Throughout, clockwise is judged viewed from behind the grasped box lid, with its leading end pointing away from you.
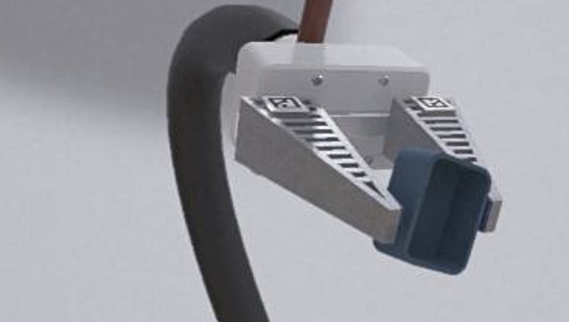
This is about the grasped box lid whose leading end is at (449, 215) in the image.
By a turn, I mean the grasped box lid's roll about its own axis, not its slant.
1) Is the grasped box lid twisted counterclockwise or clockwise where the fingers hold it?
Counterclockwise

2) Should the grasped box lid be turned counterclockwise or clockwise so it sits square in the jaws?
Clockwise
